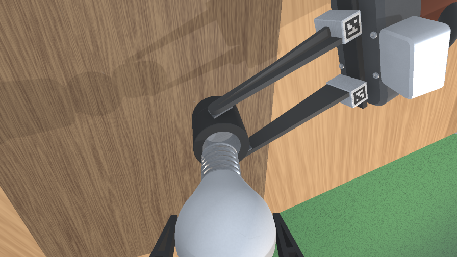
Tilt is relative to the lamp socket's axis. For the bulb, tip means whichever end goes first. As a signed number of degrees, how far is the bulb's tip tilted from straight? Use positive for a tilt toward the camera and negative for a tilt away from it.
+4°

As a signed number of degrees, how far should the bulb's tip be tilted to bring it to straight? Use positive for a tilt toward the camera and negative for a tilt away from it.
-4°

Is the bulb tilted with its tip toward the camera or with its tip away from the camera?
It's tilted 4° with its tip toward the camera.

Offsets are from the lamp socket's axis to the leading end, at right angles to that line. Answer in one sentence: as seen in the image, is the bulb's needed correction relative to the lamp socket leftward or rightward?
Its needed correction is rightward.

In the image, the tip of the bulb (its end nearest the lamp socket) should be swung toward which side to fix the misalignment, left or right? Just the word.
left

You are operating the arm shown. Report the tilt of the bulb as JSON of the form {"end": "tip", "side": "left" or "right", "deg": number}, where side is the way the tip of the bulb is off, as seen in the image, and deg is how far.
{"end": "tip", "side": "right", "deg": 4}

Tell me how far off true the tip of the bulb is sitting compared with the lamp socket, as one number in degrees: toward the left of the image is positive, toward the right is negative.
-4°

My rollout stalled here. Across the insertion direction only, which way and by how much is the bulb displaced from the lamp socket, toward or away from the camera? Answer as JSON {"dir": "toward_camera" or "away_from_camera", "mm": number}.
{"dir": "away_from_camera", "mm": 2.8}

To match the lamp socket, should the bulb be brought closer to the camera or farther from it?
Closer

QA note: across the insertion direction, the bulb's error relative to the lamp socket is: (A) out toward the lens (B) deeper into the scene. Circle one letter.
B
